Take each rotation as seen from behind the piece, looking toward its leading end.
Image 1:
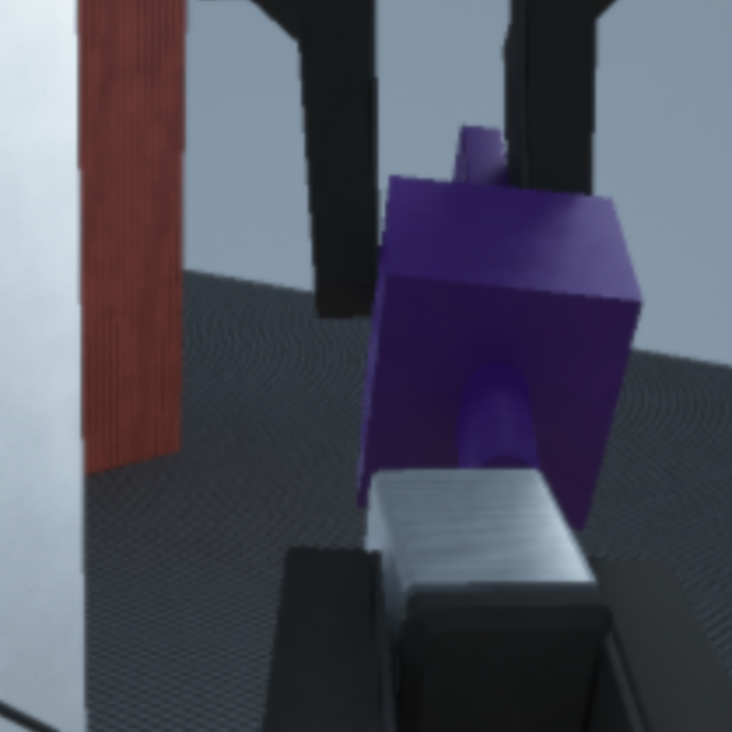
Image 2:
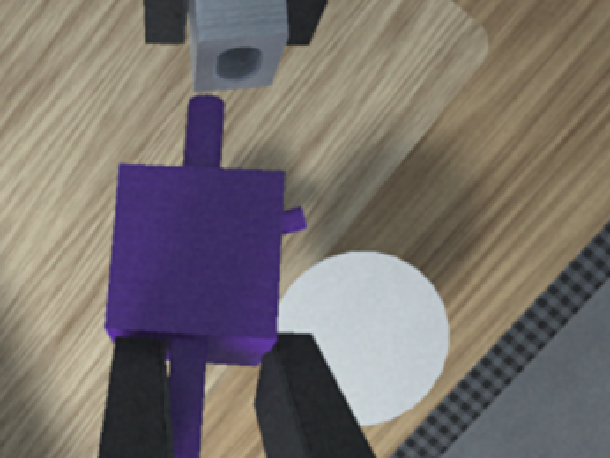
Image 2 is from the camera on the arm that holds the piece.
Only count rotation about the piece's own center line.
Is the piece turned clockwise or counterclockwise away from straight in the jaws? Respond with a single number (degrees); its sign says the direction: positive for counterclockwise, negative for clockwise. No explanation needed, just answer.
6

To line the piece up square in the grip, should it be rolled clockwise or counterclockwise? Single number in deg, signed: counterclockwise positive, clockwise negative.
-6
